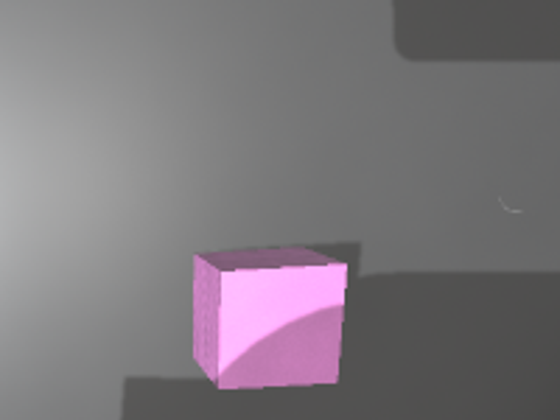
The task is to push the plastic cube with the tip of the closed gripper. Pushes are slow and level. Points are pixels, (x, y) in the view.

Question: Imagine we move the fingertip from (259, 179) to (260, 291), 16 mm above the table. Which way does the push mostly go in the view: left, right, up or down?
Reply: down

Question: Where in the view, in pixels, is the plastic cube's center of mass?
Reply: (262, 315)

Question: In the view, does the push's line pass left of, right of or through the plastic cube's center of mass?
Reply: Through it

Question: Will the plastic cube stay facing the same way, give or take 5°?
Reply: Yes
